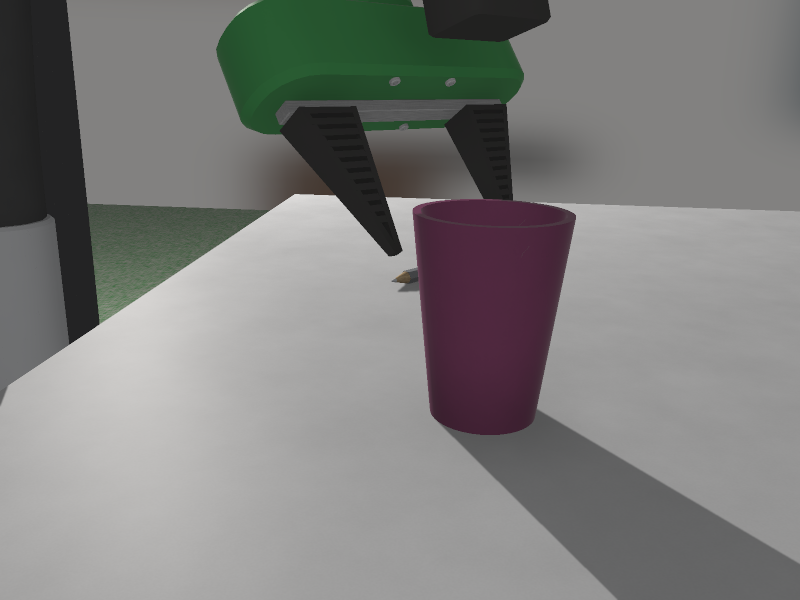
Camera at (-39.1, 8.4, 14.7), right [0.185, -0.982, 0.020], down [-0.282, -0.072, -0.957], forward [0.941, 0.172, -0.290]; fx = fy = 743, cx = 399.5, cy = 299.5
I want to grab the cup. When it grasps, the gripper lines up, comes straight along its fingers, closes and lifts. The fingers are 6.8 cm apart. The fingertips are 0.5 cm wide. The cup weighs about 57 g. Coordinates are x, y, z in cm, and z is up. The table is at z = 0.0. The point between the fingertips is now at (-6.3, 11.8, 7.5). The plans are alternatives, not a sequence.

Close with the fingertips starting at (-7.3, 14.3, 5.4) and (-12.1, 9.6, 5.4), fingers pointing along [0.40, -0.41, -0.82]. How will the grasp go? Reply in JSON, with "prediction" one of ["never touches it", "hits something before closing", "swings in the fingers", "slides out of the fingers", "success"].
{"prediction": "slides out of the fingers"}

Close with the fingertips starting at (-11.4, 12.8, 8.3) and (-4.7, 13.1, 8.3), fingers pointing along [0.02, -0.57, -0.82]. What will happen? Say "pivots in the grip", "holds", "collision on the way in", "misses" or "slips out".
slips out
